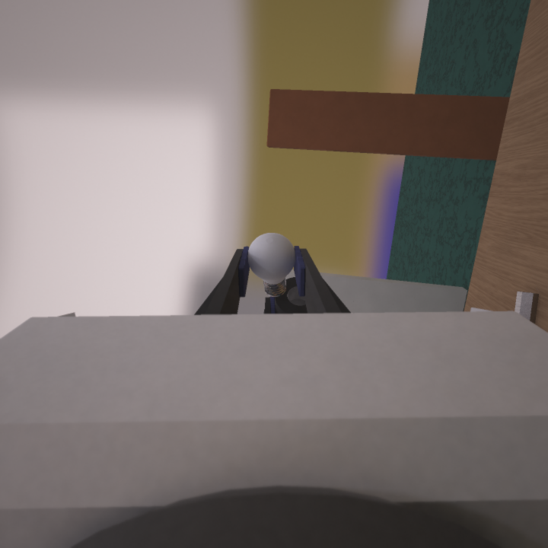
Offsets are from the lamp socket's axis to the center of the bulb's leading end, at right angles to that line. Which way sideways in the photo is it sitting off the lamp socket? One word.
left

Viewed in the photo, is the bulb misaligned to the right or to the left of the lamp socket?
Left

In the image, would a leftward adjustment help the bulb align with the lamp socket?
No

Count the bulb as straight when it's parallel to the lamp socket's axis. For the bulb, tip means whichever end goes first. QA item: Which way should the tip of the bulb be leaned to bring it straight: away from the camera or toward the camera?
The tip should be leaned 1.9° toward the camera.

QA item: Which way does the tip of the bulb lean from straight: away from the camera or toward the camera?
The tip leans 1.9° away from the camera.

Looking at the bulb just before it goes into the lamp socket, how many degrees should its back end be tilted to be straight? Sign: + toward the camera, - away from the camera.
-1.9°

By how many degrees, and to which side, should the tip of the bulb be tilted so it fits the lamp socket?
4.2° to the left

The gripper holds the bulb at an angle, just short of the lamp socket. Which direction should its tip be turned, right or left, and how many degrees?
Left, 4.2 degrees
